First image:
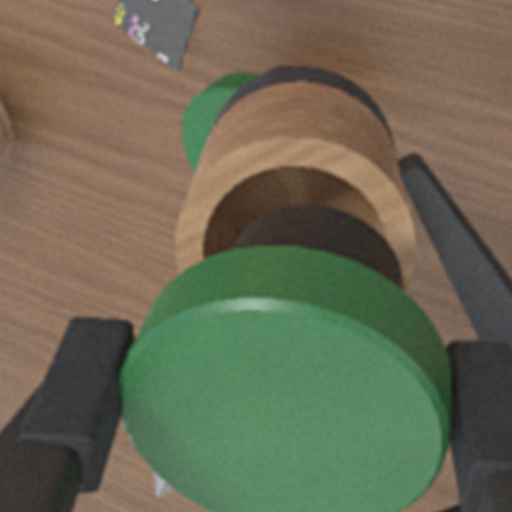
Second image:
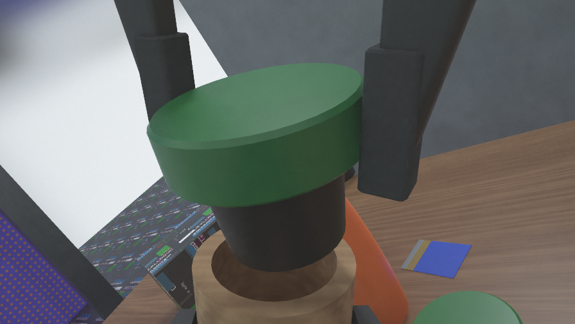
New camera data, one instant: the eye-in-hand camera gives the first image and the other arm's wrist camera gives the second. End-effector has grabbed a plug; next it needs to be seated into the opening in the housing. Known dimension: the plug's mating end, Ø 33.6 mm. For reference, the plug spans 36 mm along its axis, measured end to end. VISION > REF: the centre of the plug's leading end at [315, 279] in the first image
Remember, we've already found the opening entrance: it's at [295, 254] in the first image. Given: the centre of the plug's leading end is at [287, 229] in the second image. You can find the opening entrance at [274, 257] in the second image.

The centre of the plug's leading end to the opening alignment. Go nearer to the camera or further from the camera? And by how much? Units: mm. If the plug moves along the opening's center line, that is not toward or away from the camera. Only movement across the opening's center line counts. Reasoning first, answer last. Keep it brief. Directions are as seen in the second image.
The second image: leading end at [287, 229], opening at [274, 257]
The first image: leading end at [315, 279], opening at [295, 254]
Let g be the gap along the axis, d the offset away from the second image's camera, and s the offset to the right in the second image
s ≈ 3.3 mm
In the second image it looks 7.0 mm out along the axis: 0.81 g + 0.58 d - 0.01 s = 7.0
In the first image it looks 4.0 mm out along the axis: 0.43 g - 0.78 d - 0.46 s = 4.0
Solving: g = 9.9 mm, d = -1.6 mm
Answer: 1.6 mm further
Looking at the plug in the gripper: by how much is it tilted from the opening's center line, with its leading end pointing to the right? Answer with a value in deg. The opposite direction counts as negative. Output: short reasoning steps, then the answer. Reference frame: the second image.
Leading end at [287, 229]
30 mm back along its center line: [261, 122]
If it were straight, that would be at [287, 115]
The difference has a component of 26.3 px to the left
At about 4.44 px/mm, that's 26.3 / 4.44 = 5.9 mm
Its rear end leans asin(5.9 / 30) = 11° that way, so its leading end points to the right
Answer: 11
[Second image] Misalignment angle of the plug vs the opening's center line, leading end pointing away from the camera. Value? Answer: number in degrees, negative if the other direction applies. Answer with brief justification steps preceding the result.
If it were straight, the plug would be seen about 58° from end-on
It's seen about 53° from end-on
Its rear end leans 58 - 53 = 5° nearer to the camera, so its leading end points further from the camera
Answer: 5
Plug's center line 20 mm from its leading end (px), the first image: [296, 357]
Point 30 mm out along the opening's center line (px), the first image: [289, 339]
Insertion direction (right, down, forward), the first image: [0.03, -0.52, 0.86]
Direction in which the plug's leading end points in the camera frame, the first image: [0.16, -0.65, 0.74]
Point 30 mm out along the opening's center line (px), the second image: [273, 153]
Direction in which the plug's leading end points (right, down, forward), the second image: [0.19, 0.87, 0.46]
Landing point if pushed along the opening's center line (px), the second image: [286, 261]
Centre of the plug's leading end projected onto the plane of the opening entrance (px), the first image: [315, 255]
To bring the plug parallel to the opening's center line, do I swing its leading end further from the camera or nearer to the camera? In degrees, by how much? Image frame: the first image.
10° further
